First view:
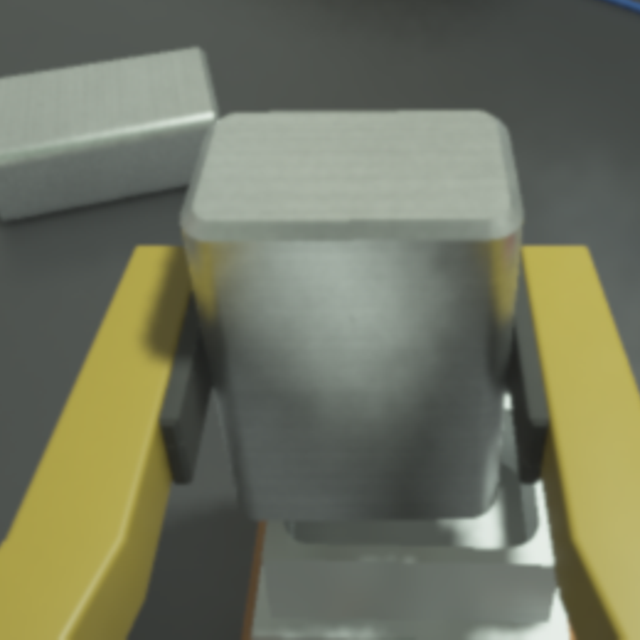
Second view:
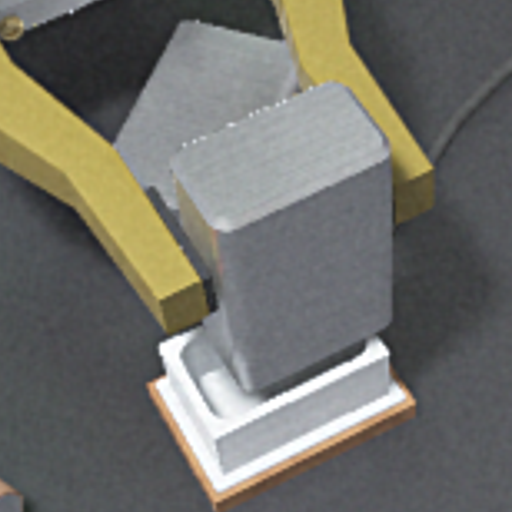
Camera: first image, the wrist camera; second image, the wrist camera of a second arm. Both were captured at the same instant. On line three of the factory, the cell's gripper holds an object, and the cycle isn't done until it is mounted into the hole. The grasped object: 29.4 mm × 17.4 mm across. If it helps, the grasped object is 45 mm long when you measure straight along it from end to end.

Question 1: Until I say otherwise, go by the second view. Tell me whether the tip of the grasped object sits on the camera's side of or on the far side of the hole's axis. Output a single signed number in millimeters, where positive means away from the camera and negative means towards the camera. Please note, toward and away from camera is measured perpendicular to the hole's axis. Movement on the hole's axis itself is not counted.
1.8
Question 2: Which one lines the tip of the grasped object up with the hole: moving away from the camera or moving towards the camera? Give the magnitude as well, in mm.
Towards, 1.8 mm
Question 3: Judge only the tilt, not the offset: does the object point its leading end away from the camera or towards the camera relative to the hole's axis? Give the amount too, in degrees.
0°
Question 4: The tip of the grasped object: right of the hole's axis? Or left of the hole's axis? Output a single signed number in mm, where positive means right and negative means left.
4.9
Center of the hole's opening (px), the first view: [411, 470]
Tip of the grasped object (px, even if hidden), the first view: [367, 452]
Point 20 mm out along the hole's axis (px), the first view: [413, 363]
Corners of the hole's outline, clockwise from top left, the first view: [297, 403], [525, 406], [543, 548], [279, 543]
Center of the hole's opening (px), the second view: [273, 349]
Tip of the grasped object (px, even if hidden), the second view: [298, 325]
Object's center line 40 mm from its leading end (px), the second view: [282, 169]
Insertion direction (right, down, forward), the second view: [0.04, 0.49, 0.87]
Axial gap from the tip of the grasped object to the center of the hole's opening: 3.6 mm
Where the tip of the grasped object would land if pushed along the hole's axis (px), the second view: [300, 336]
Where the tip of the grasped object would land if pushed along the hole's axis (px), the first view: [368, 469]
